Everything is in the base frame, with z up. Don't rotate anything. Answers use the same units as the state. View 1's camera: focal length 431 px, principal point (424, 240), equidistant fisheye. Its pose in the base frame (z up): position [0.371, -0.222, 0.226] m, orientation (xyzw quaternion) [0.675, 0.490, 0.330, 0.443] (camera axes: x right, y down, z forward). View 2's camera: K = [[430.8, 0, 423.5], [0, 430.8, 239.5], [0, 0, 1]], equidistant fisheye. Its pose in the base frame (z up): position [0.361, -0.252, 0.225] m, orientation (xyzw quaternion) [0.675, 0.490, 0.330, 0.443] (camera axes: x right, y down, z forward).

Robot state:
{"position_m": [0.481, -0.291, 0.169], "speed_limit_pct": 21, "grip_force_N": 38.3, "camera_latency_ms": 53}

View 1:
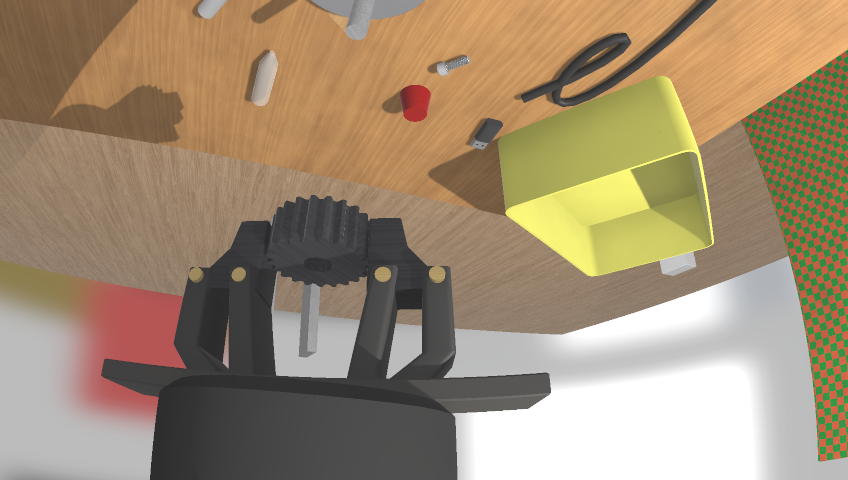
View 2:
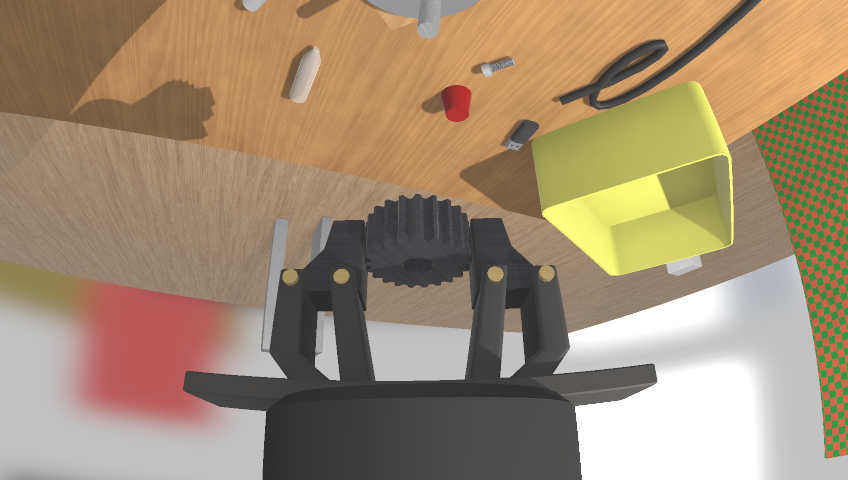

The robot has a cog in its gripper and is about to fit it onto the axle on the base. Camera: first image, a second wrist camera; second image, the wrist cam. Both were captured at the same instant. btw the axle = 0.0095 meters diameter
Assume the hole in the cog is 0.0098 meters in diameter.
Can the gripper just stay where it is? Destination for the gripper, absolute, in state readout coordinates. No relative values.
[0.481, -0.291, 0.169]
